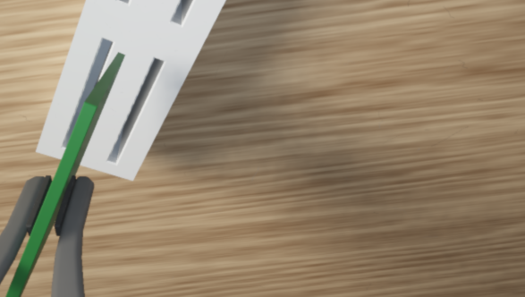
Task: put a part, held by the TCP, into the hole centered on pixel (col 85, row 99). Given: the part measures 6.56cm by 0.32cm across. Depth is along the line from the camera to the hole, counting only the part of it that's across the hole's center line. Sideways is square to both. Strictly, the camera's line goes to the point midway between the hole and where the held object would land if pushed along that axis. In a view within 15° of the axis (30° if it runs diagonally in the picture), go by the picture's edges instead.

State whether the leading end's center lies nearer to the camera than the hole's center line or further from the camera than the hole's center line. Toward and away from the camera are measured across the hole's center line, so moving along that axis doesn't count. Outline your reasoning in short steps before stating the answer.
Leading end at [92, 124], hole at [85, 99]
Gap along the axis ≈ 24.1 mm
Pushed straight in, it lands at [102, 92]
Its miss has a component of 11.2 px nearer to the camera
Scale that way ≈ 1.73 px/mm
Offset = 11.2 / 1.73 = 6.5 mm
Final answer: nearer
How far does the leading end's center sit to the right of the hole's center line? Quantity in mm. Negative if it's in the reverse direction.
+6.2
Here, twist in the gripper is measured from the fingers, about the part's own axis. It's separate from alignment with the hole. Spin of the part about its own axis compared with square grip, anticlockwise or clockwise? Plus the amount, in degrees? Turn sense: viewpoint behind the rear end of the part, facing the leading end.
clockwise, 23 degrees
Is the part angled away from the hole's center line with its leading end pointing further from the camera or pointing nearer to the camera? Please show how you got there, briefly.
If it were straight, the part would be seen about 39° from end-on
It's seen about 20° from end-on
Its rear end leans 39 - 20 = 19° nearer to the camera, so its leading end points further from the camera
Final answer: further
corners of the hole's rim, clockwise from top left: [102, 38], [113, 42], [71, 150], [62, 147]
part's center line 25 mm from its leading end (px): [81, 145]
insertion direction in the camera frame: [-0.02, -0.53, 0.85]
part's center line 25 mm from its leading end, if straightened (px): [80, 166]
